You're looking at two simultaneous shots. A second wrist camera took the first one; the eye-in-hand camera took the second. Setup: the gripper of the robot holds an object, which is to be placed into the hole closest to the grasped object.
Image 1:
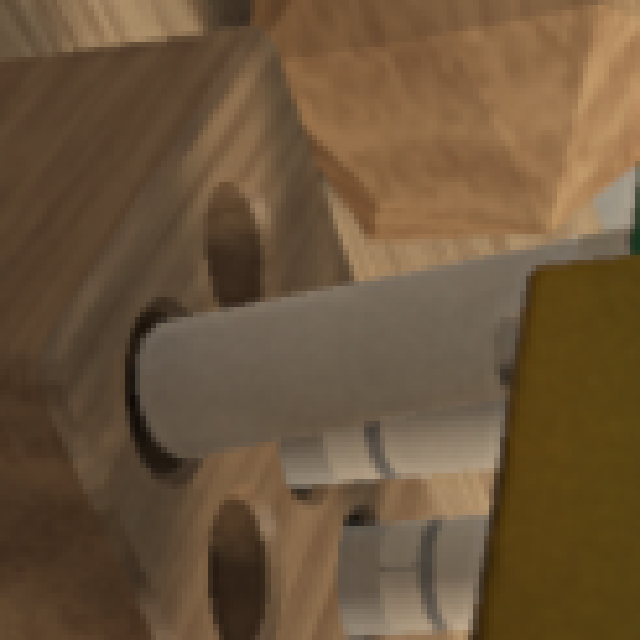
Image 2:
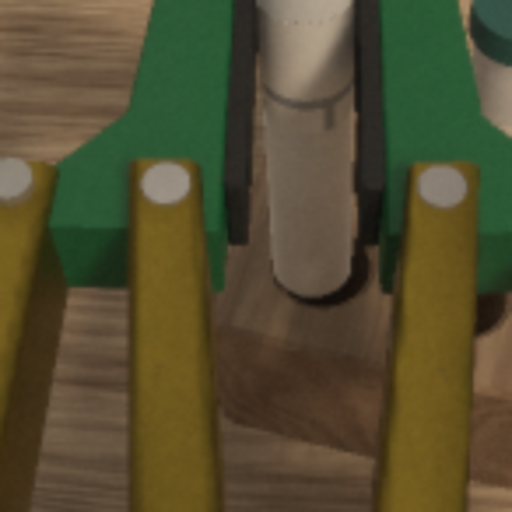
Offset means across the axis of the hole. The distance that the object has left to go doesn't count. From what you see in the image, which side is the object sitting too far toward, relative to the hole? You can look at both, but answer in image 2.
The left
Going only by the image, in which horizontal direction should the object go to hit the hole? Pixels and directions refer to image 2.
Rightward
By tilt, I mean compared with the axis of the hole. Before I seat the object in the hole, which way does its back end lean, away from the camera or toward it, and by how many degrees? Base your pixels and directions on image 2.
Away from the camera, by 5 degrees.
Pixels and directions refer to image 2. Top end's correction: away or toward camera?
toward
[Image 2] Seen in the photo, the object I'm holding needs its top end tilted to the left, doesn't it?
No
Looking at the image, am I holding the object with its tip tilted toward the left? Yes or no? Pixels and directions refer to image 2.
No
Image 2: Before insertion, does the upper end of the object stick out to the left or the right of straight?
left
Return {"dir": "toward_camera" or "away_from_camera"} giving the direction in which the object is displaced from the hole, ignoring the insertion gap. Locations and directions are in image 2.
{"dir": "toward_camera"}
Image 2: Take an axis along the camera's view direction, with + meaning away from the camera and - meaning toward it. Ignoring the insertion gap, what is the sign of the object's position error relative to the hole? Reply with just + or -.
-
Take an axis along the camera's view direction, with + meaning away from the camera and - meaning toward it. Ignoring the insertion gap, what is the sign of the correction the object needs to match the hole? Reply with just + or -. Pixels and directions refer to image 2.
+
